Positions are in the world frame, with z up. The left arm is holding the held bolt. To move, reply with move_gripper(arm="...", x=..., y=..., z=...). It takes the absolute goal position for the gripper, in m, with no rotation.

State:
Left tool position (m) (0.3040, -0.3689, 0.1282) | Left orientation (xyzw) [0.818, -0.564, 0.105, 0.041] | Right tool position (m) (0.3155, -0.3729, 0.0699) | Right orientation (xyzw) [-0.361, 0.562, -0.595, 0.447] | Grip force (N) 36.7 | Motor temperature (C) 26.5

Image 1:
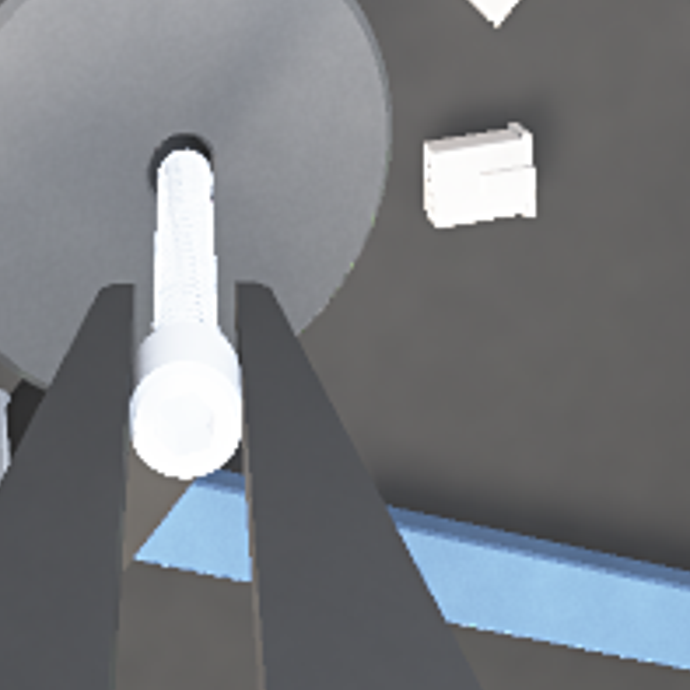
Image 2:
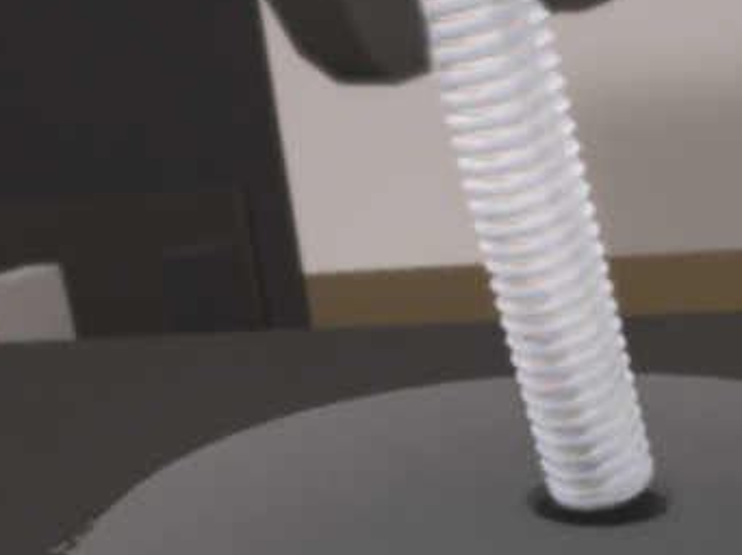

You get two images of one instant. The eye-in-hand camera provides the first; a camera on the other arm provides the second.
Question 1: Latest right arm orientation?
[-0.361, 0.562, -0.595, 0.447]
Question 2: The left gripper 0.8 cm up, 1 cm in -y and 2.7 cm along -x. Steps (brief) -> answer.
Now at (0.3040, -0.3689, 0.1282)
Move by (-0.0270, -0.0100, 0.0080)
x: 0.3040 - 0.0270 = 0.2770
y: -0.3689 - 0.0100 = -0.3789
z: 0.1282 + 0.0080 = 0.1362
Answer: move_gripper(arm="left", x=0.2770, y=-0.3789, z=0.1362)
